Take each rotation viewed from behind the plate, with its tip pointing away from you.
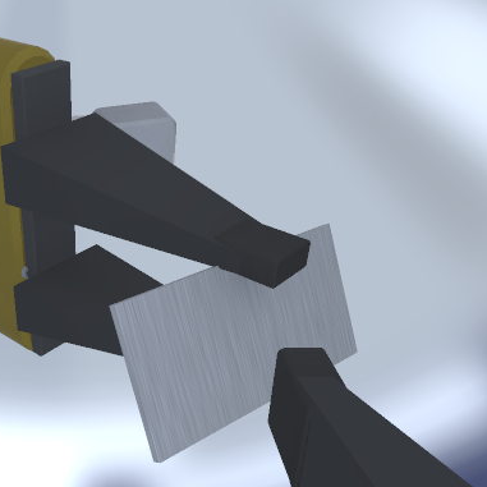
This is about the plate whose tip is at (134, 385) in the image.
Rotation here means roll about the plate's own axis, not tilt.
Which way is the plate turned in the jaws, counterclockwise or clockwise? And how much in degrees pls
Clockwise, 30.1°
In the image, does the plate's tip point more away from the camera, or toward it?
Toward
